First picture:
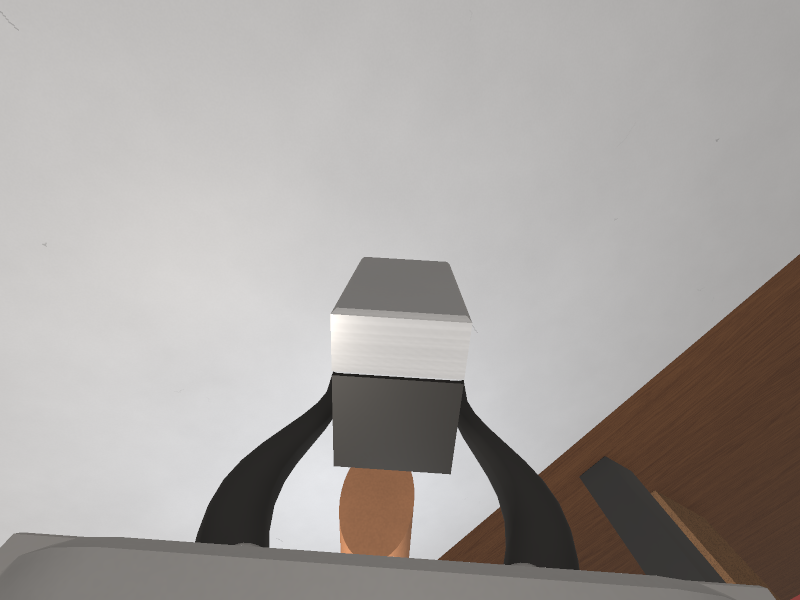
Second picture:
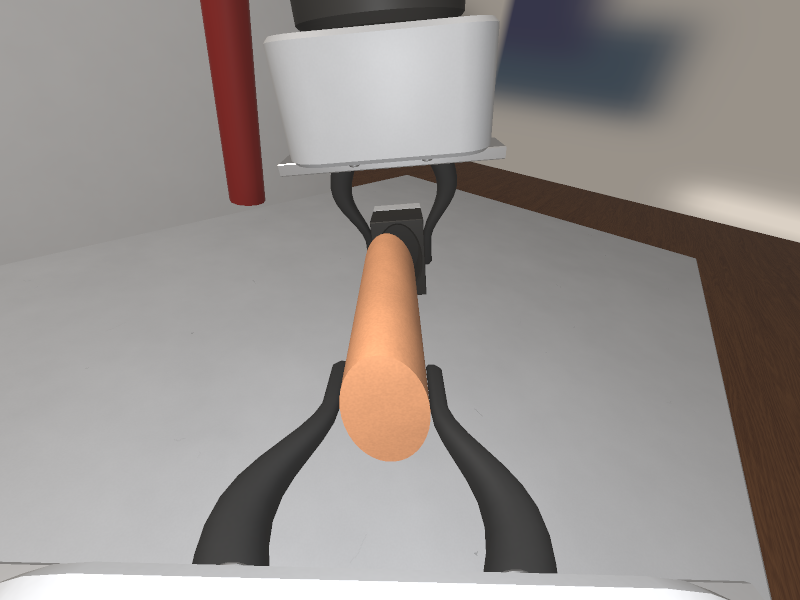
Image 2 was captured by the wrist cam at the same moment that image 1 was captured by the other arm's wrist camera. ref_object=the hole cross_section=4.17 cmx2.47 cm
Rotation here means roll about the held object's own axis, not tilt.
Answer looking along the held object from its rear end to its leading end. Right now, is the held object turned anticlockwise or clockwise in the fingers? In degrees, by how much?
8.6 deg anticlockwise
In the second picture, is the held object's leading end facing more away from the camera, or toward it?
Away
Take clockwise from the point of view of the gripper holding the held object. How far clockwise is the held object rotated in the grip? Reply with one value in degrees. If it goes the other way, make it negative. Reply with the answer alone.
-8.6
